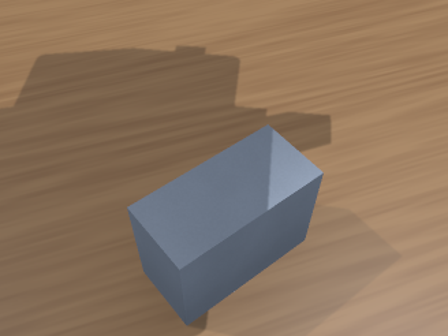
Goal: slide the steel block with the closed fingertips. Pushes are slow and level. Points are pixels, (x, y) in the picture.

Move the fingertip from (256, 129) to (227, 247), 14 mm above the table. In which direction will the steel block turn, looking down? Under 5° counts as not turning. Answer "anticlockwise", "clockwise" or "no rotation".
clockwise
